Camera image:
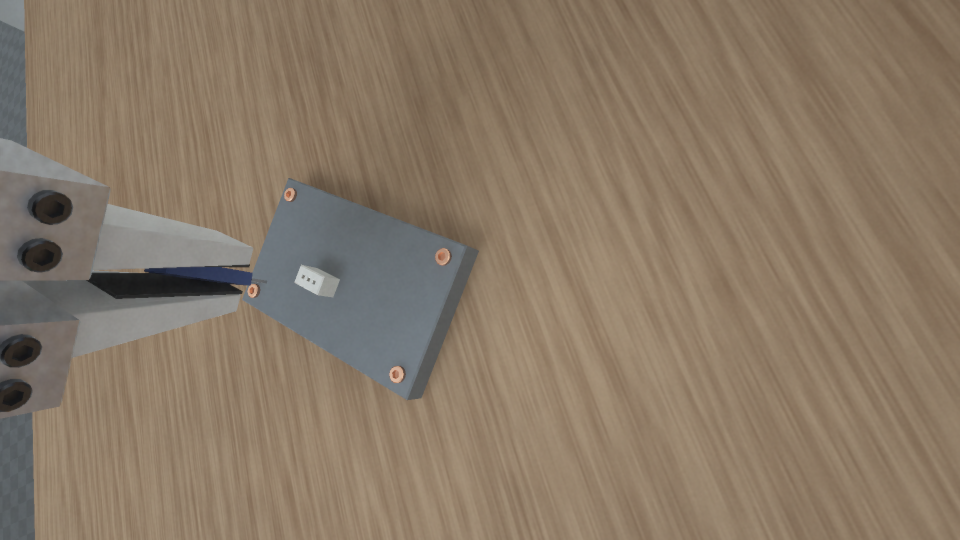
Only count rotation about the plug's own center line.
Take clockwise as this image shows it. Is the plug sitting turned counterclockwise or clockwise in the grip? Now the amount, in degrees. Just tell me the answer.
18 degrees counterclockwise
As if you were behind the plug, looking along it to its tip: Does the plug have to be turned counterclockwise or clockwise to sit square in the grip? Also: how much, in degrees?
18 degrees clockwise
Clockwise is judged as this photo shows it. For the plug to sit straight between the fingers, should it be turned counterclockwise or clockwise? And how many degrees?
18 degrees clockwise
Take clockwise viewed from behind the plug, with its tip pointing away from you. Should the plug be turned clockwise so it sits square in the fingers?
yes
